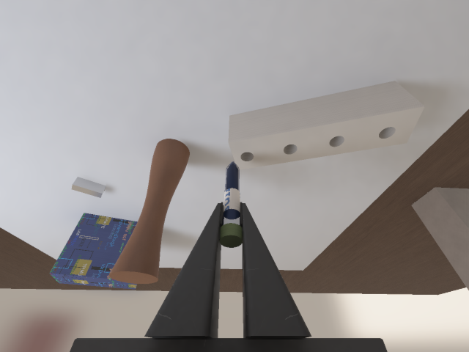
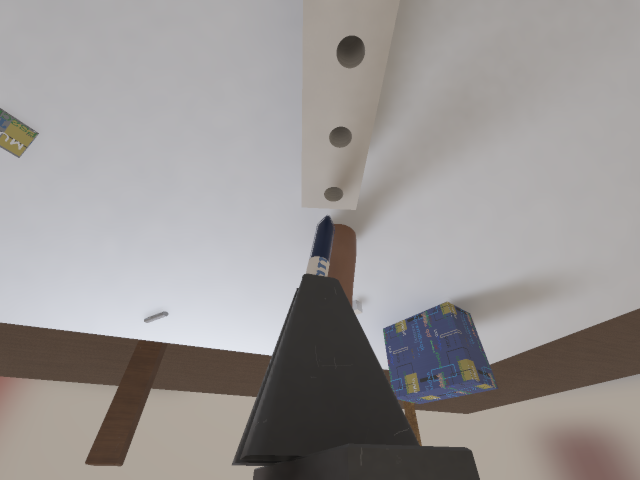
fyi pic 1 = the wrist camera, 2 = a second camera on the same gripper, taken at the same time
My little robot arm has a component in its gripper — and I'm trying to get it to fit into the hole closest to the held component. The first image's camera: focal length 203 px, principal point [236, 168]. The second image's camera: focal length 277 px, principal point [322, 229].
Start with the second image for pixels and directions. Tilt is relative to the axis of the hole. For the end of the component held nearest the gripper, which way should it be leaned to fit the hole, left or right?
right
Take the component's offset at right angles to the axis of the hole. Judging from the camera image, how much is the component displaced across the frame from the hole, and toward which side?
4 mm toward the left
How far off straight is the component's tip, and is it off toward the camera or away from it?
3°, away from the camera
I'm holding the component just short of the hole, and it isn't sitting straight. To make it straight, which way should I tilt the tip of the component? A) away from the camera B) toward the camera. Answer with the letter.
B
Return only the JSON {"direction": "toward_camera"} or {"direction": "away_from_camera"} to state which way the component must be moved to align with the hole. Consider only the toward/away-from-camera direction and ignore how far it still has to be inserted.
{"direction": "toward_camera"}
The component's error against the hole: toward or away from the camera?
Away
